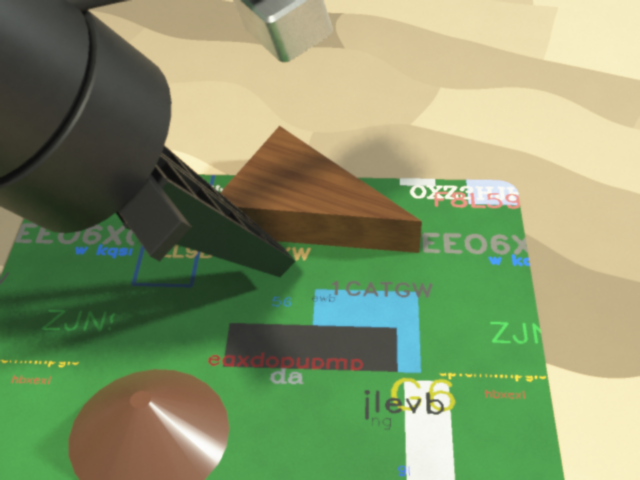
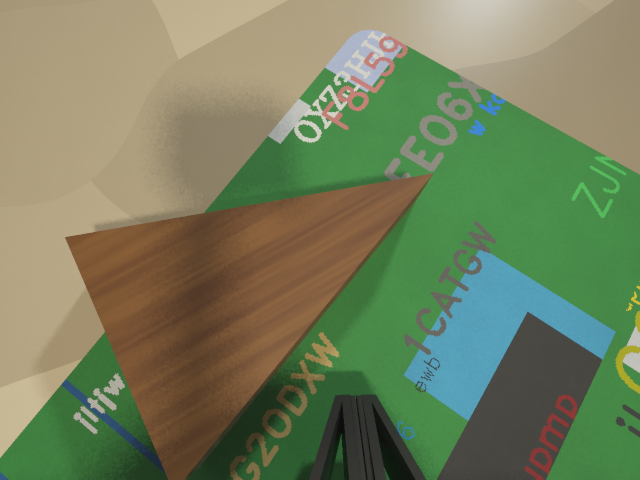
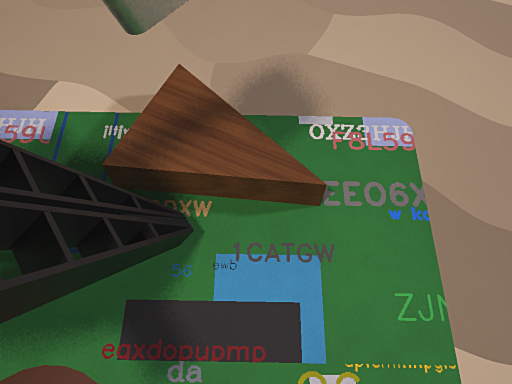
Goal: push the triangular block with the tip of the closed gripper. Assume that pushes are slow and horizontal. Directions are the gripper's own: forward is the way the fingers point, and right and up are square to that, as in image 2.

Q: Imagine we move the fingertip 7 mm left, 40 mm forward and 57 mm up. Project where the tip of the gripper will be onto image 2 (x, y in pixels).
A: (327, 174)

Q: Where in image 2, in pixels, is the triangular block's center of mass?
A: (238, 293)

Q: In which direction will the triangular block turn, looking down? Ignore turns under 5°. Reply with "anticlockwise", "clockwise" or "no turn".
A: anticlockwise
